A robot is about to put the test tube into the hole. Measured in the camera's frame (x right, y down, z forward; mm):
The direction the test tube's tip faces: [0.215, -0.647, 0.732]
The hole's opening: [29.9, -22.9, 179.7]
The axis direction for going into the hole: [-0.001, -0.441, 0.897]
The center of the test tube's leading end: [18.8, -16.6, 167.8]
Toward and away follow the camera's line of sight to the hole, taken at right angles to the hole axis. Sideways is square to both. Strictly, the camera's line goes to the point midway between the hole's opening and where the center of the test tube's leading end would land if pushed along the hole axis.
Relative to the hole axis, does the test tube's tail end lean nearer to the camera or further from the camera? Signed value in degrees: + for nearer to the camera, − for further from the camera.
-9
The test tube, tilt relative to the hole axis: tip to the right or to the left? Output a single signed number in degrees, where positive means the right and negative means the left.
17
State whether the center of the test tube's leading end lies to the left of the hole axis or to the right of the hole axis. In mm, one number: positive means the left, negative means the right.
10.4
